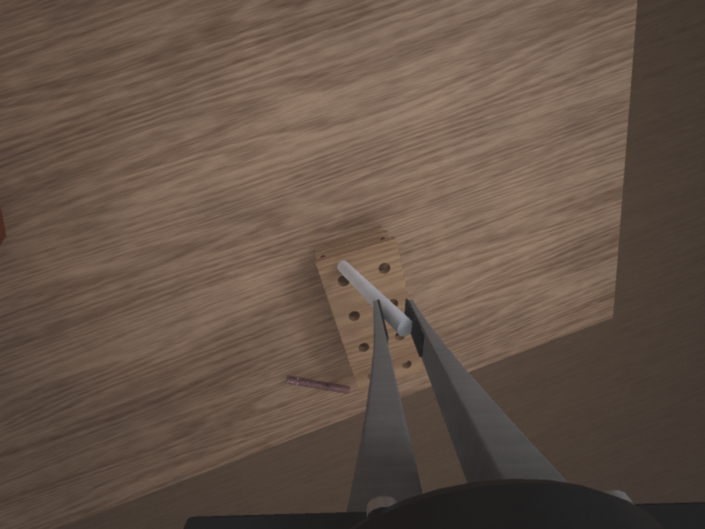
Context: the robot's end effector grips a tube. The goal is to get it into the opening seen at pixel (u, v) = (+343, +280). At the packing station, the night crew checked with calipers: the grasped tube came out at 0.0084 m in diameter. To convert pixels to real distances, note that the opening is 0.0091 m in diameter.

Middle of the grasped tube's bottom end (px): (342, 265)
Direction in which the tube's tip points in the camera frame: [-0.36, -0.32, 0.88]
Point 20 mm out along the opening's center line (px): (347, 292)
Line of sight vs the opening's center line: 25°
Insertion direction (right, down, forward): [-0.15, -0.35, 0.93]
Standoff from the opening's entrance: 1 mm
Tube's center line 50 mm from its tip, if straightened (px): (353, 297)
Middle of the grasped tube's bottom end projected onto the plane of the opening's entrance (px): (342, 265)

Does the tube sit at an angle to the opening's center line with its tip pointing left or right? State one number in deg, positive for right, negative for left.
-12

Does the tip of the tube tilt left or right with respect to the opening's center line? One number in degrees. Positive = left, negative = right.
12

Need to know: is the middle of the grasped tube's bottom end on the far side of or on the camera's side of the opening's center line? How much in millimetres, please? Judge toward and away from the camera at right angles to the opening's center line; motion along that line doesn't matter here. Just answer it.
Camera's side, 12 mm

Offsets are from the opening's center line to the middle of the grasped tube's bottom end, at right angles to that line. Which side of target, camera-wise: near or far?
Near.
